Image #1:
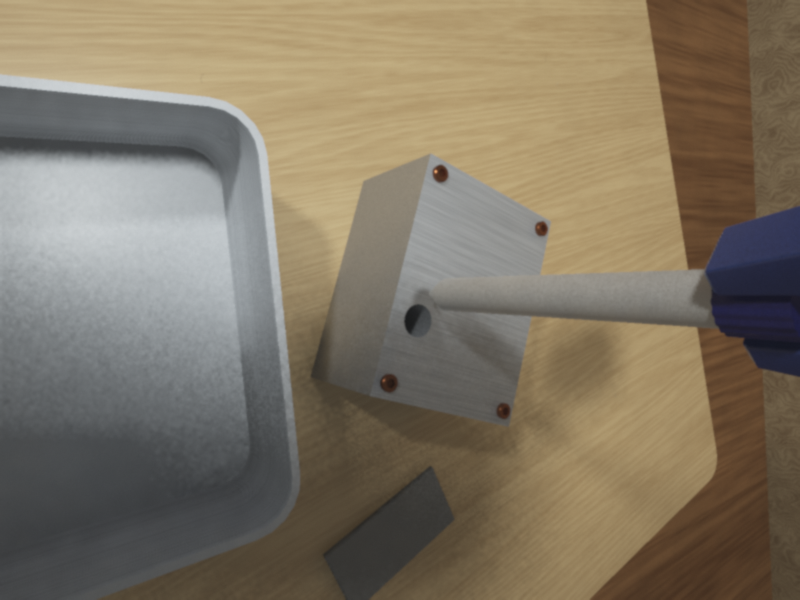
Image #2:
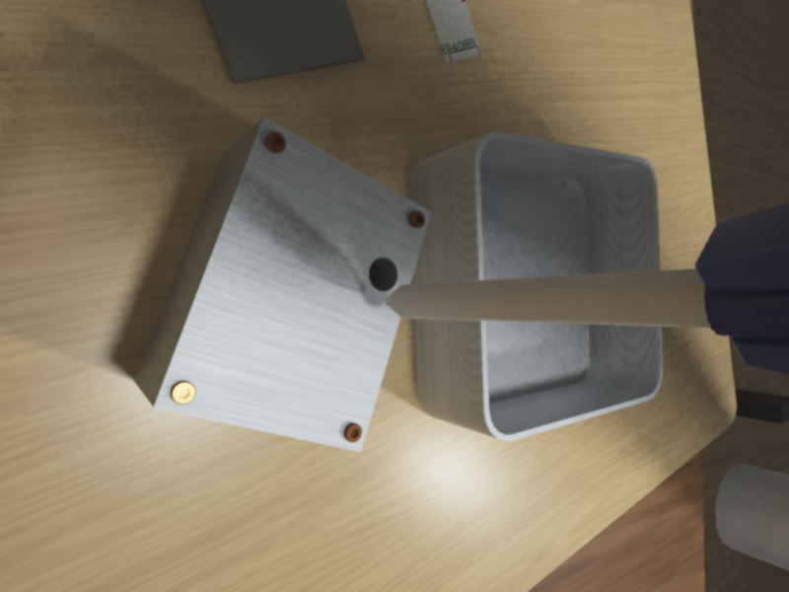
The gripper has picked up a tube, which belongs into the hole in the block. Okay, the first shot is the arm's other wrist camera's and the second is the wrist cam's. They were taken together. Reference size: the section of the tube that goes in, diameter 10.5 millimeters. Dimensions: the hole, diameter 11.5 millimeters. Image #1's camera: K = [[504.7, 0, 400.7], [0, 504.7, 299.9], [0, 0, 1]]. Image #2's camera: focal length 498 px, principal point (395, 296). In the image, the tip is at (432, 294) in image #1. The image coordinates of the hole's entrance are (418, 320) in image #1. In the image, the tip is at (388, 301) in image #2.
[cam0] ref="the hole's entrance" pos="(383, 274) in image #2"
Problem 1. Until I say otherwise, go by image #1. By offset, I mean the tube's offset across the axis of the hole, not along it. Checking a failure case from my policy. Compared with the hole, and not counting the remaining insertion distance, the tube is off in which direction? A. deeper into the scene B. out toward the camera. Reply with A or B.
A
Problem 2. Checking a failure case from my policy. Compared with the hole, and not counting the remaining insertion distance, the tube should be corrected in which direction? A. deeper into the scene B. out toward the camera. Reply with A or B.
B
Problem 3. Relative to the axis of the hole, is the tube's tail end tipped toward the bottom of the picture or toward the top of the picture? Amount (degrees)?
Down, 1.2 degrees
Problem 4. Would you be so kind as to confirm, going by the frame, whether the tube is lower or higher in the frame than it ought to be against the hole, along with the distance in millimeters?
Higher, 9.1 mm
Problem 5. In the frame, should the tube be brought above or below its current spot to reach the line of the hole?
Below
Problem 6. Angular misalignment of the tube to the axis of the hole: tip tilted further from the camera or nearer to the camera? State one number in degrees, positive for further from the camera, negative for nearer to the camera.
4.3
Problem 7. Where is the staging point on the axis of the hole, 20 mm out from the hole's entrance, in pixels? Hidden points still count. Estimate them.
(455, 323)
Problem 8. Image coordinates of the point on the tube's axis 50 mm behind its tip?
(540, 295)
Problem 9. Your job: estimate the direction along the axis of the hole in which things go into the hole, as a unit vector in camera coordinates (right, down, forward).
[-0.55, 0.00, 0.84]
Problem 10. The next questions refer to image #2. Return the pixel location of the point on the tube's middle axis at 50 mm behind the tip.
(510, 300)
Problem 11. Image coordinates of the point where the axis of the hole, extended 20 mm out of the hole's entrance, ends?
(418, 272)
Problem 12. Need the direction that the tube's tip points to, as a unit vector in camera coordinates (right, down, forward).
[-0.61, 0.01, 0.79]
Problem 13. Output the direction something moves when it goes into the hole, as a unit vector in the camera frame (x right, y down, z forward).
[-0.55, 0.00, 0.84]
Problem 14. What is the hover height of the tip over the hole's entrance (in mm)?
6.1 mm
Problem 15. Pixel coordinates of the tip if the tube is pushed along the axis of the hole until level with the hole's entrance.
(378, 301)
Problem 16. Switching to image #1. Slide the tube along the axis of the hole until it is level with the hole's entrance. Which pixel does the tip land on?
(421, 294)
